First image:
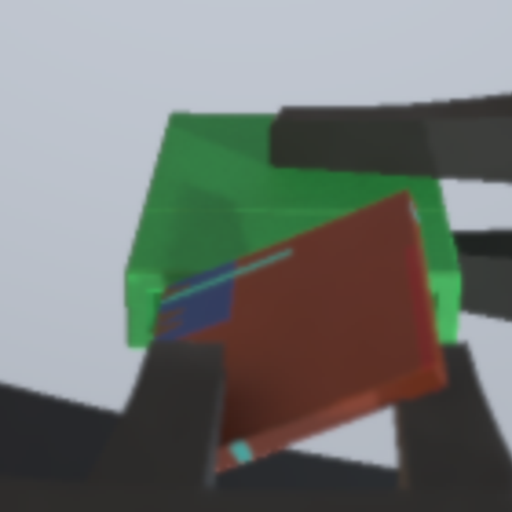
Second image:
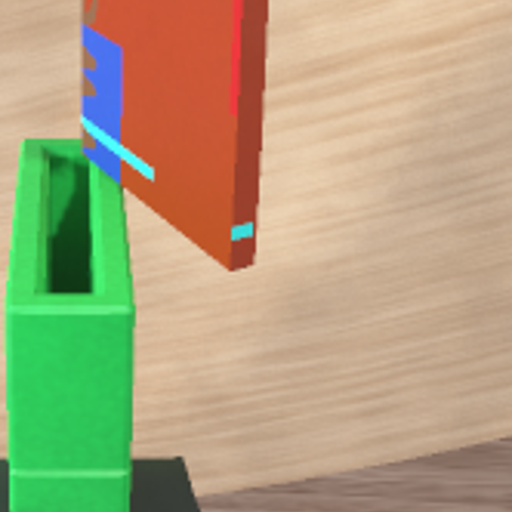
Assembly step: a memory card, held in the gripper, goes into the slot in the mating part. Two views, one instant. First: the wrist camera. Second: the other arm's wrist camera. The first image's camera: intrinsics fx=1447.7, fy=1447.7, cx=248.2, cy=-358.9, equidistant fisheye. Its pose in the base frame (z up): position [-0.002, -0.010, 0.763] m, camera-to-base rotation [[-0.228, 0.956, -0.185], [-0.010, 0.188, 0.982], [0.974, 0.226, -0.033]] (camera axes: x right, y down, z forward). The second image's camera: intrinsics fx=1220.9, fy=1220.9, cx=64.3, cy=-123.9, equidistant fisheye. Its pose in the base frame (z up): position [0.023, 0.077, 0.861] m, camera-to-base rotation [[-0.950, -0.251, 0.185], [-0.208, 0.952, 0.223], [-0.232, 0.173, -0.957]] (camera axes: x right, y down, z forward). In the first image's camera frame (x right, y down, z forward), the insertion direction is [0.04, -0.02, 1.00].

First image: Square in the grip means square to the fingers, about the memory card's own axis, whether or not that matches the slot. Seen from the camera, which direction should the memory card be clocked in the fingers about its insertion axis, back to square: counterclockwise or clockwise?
clockwise
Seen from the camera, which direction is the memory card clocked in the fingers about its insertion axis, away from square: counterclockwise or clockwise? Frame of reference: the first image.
counterclockwise
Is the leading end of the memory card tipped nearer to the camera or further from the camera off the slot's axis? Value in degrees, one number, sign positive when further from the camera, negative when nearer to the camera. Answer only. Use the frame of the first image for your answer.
0
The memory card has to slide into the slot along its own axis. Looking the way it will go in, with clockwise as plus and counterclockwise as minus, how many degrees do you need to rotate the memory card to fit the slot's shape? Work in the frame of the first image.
+25°
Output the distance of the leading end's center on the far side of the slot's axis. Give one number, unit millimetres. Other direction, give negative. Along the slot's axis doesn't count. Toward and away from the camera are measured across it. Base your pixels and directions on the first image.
-7
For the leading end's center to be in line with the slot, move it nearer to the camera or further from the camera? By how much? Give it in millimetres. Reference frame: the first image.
7 mm further
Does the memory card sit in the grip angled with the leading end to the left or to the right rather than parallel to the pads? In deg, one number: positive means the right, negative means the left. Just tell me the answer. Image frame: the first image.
0
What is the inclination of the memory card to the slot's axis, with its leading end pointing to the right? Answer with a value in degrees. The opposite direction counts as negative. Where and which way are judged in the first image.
0
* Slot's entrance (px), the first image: (291, 314)
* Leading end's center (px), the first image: (288, 248)
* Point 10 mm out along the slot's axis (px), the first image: (289, 367)
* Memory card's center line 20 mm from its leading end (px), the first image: (285, 355)
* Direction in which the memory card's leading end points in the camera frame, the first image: [0.04, -0.02, 1.00]
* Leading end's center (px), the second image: (159, 206)
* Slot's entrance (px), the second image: (69, 210)
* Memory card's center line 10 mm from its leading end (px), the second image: (162, 87)
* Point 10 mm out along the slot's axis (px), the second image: (69, 91)
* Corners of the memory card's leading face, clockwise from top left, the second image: (81, 154), (102, 150), (254, 267), (229, 273)
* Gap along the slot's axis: 0 mm
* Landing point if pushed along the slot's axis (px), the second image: (159, 208)
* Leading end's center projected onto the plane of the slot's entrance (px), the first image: (288, 247)
